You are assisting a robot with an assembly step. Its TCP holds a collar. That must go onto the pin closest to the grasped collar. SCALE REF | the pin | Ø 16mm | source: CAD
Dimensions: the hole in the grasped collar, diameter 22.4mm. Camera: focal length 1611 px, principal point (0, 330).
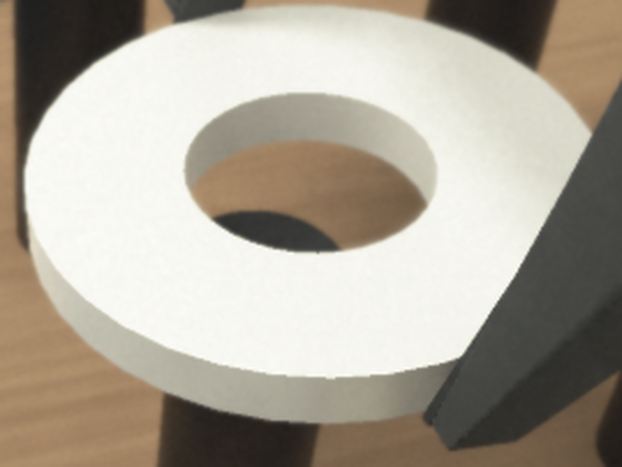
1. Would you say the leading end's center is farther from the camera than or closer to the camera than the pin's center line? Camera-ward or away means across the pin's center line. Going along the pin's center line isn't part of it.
Farther
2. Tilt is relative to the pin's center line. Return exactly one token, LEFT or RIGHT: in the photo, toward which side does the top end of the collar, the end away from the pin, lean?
LEFT
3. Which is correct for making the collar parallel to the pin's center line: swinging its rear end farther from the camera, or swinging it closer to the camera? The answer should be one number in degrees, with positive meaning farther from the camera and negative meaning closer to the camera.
-1
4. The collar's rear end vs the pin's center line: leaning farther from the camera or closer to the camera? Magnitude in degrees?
1° farther
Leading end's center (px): (305, 216)
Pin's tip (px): (261, 269)
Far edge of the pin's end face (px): (271, 211)
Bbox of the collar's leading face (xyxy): [30, 52, 594, 425]
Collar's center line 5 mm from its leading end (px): (308, 174)
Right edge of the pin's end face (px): (349, 282)
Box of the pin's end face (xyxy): [174, 210, 349, 333]
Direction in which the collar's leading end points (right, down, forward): [0.08, 0.70, 0.71]
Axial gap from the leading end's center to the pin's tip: 3 mm
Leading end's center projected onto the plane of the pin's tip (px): (301, 242)
